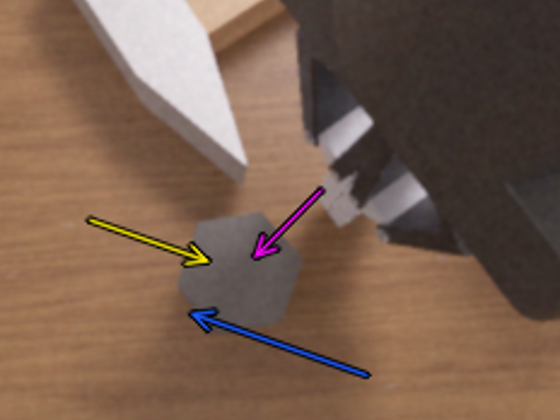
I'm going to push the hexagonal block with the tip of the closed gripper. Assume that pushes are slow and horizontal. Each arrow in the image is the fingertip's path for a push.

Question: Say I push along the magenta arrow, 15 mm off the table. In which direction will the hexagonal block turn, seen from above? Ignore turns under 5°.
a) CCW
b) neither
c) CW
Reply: b
